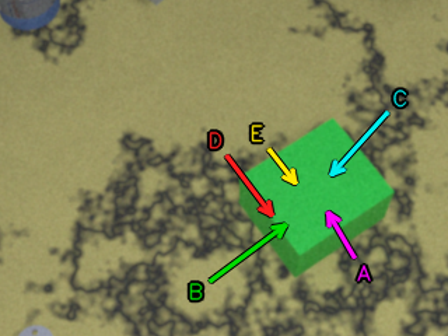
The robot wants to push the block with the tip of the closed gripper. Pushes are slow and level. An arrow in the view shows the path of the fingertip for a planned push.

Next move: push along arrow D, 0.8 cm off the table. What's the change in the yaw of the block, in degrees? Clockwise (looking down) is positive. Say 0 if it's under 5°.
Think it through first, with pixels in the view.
The push goes from (227, 156) to (271, 214).
In the view, it goes mostly down.
The center of mass is at (314, 197). Projected to the push's height, it's at (312, 206).
The push's line passes left of the center of mass.
Pushing down, left of the center of mass, turns it counterclockwise.
Answer: -28
